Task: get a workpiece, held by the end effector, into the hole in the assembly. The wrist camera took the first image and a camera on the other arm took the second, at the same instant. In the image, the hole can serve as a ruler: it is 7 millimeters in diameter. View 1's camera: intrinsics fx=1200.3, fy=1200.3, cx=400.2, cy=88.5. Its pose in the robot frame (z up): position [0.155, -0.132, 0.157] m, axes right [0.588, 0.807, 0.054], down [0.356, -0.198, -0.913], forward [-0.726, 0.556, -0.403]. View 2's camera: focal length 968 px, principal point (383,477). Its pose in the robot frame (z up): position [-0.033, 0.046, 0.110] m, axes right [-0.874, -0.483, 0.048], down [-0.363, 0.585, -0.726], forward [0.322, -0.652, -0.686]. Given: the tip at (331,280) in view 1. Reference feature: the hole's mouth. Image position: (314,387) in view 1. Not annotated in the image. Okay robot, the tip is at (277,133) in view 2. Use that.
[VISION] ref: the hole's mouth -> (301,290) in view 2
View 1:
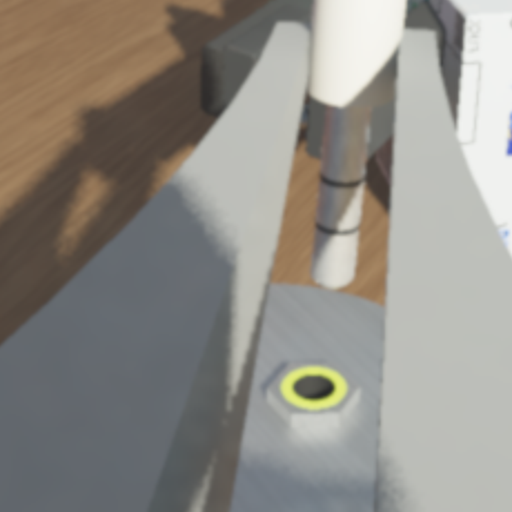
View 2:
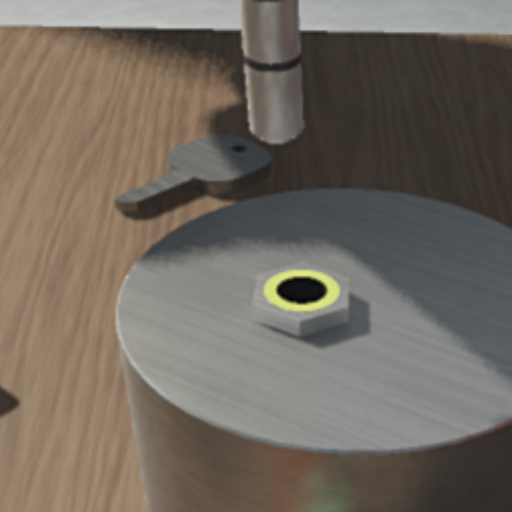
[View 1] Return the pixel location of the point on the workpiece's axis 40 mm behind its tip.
(357,22)
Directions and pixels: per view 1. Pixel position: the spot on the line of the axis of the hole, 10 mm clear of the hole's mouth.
(315,334)
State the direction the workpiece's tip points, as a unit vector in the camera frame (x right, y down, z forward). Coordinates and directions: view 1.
[-0.11, 0.93, 0.34]
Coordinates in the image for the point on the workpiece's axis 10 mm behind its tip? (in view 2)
(272,50)
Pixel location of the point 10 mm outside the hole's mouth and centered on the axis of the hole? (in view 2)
(301,222)
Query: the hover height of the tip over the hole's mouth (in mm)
21.1 mm
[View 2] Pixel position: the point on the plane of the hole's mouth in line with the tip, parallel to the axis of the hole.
(281,285)
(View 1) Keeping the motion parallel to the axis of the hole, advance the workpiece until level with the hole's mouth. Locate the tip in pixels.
(327,396)
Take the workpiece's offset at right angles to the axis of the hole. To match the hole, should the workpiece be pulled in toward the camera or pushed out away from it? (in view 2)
Pulled in
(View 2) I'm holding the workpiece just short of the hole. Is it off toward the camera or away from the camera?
It's off away from the camera.
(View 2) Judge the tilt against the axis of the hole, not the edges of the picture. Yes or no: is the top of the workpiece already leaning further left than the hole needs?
yes
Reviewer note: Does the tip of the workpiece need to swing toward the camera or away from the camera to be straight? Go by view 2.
The tip needs to swing 4° toward the camera.
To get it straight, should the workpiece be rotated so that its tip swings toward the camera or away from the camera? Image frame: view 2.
Toward the camera
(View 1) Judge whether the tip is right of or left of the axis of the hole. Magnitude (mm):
Right, 2.1 mm
